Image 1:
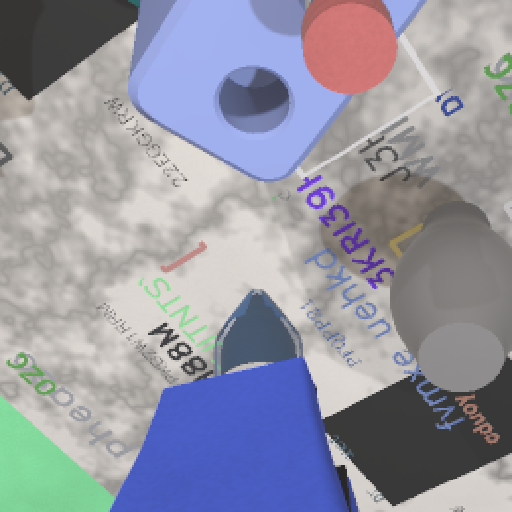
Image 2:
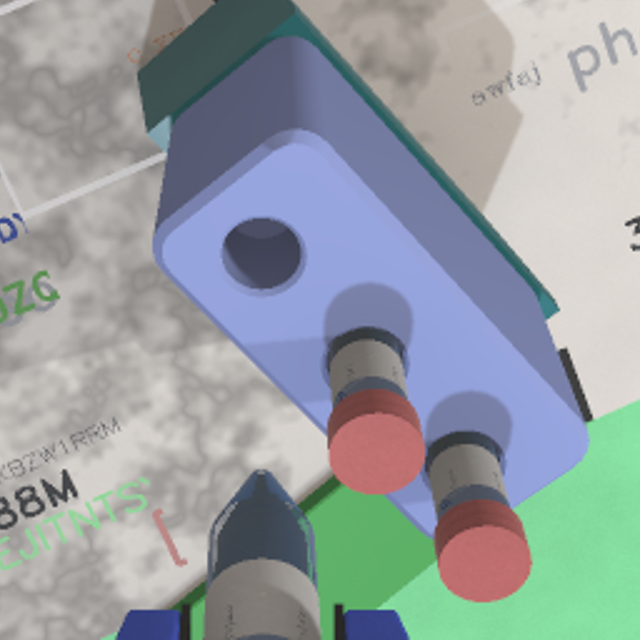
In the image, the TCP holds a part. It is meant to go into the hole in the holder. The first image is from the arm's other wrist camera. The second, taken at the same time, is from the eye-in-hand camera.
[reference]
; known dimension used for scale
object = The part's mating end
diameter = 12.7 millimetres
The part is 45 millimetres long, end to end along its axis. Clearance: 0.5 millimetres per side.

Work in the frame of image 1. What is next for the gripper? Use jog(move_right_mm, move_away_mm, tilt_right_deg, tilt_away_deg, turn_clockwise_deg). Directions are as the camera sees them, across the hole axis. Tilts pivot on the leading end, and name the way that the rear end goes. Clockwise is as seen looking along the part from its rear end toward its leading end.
jog(0.4, 0.0, 0, 0, 0)
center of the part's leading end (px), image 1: (257, 297)
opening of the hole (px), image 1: (254, 104)
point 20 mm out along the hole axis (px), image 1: (256, 159)
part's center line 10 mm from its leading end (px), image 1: (258, 340)
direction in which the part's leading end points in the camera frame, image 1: [-0.11, -0.71, 0.70]
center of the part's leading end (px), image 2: (261, 479)
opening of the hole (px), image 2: (261, 256)
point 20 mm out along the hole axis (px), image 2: (261, 319)
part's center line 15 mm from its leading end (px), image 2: (261, 562)
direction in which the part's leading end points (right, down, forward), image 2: [0.00, -0.33, 0.94]
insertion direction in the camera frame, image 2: [0.00, -0.33, 0.94]
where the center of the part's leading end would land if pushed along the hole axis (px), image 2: (261, 254)
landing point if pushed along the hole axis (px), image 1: (252, 104)
